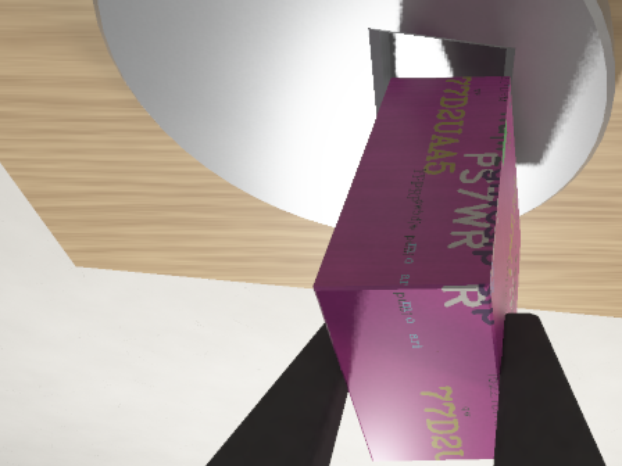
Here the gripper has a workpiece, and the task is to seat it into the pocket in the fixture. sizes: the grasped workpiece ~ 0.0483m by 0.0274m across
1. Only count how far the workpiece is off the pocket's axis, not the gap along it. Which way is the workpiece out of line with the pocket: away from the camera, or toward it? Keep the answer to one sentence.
It is out of line away from the camera.
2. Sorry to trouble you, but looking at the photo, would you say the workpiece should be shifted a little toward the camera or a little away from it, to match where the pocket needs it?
toward
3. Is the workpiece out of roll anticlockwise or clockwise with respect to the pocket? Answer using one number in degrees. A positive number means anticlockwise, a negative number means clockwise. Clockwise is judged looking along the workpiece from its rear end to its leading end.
9
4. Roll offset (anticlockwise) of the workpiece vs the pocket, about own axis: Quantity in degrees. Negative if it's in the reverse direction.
9
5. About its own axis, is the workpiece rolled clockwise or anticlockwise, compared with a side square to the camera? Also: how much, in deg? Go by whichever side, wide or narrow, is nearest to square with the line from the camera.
anticlockwise, 14 degrees
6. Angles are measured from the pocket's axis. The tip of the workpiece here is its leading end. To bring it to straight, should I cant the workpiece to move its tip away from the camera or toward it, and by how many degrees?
Tip toward the camera, 13°
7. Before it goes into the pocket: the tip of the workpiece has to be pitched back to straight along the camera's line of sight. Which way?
Toward the lens
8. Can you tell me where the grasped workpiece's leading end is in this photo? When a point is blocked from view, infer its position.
x=461, y=163
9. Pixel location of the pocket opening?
x=441, y=125
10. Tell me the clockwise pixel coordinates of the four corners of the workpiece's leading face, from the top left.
x=393, y=78, x=508, y=77, x=519, y=234, x=423, y=236
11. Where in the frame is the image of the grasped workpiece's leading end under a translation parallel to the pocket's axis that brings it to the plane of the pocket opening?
x=465, y=140
